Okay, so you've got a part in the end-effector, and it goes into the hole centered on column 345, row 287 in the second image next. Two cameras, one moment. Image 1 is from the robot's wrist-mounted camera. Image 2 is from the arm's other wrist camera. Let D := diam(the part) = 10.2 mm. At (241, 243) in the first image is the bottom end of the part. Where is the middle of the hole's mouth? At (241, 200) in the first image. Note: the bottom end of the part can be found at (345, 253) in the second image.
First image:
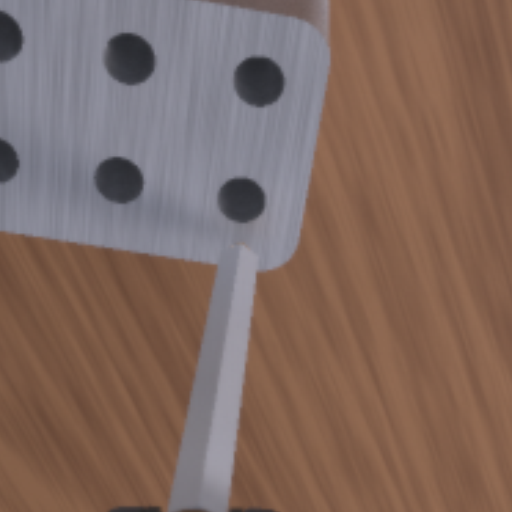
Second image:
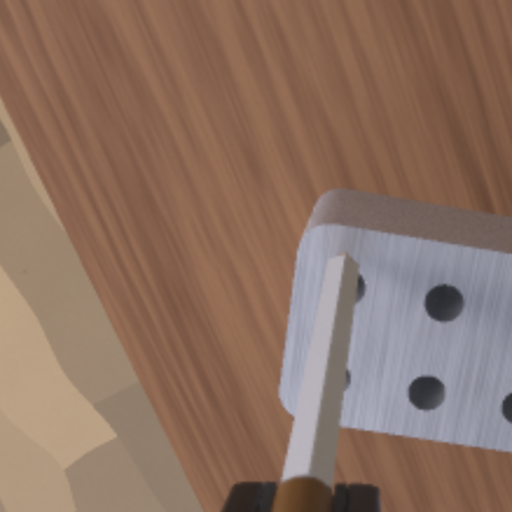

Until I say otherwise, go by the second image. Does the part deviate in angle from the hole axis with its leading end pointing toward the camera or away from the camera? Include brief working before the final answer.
If it were straight, the part would be seen about 15° from end-on
It's seen about 20° from end-on
Its rear end leans 20 - 15 = 5° away from the camera, so its leading end points toward the camera
=> Toward
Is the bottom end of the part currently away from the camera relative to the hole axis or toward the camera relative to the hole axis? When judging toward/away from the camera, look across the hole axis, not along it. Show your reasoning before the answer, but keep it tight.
The second image: leading end at (345, 253), hole at (345, 287)
The first image: leading end at (241, 243), hole at (241, 200)
Let g be the gap along the axis, d the offset away from the second image's camera, and s the offset to the right in the second image
s ≈ -2.1 mm
In the second image it looks -9.4 mm out along the axis: 0.3 g + 0.96 d + 0.01 s = -9.4
In the first image it looks 10.2 mm out along the axis: 0.4 g - 0.91 d - 0.05 s = 10.2
Solving: g = 1.8 mm, d = -10.3 mm
=> Toward
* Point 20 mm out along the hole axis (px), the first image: (236, 235)
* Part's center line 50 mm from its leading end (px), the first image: (227, 328)
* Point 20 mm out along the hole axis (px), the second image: (341, 308)
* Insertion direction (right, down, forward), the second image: [-0.02, -0.38, 0.92]
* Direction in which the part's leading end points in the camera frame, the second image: [-0.02, -0.46, 0.89]
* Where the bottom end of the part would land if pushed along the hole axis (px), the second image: (345, 252)
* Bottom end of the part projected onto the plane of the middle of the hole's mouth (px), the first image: (241, 240)
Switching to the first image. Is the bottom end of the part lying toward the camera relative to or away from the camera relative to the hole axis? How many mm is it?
Away, 10.5 mm
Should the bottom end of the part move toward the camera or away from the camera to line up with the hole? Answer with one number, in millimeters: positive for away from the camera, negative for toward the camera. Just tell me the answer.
-10.5
